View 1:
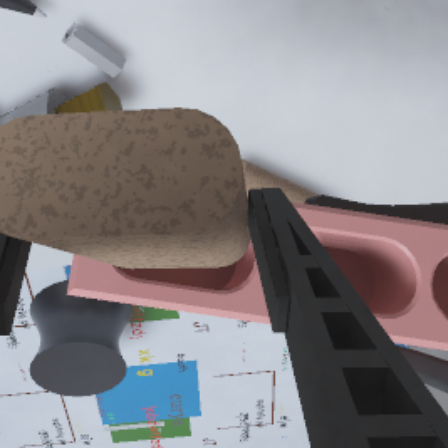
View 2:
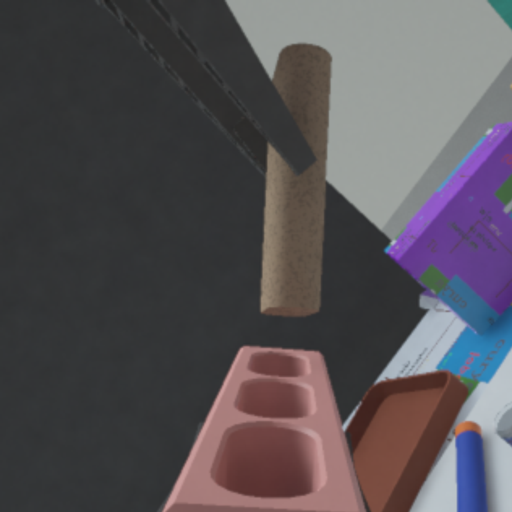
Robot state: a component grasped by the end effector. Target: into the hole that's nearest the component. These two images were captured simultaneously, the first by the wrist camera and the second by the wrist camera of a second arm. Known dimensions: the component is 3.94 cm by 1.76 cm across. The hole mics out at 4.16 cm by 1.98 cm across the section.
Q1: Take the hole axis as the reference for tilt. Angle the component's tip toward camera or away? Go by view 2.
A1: away

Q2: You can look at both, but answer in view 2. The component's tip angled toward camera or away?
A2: toward

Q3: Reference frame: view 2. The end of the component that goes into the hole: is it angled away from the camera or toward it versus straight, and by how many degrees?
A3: Toward the camera, 11°

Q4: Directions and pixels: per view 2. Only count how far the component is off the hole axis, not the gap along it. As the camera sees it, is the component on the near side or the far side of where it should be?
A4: the far side

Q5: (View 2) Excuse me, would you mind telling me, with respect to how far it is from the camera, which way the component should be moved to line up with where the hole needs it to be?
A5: Nearer the camera

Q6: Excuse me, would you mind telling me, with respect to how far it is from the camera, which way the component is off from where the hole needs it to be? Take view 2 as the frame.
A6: Too far from the camera

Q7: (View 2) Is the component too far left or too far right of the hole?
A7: right

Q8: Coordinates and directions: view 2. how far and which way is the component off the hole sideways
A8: 1.9 mm right
